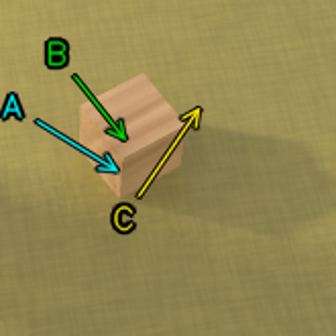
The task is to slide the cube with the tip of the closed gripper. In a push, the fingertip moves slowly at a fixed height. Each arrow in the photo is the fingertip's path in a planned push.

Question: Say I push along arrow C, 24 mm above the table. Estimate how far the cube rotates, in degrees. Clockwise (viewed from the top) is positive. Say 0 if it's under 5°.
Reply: -23
